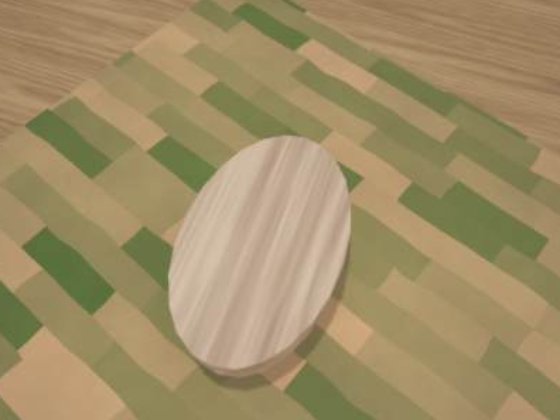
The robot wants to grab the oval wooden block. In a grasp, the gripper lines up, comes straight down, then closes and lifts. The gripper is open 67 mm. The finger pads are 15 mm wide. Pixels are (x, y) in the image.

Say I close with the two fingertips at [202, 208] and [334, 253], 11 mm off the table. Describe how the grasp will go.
A finger hits the oval wooden block on the way in.
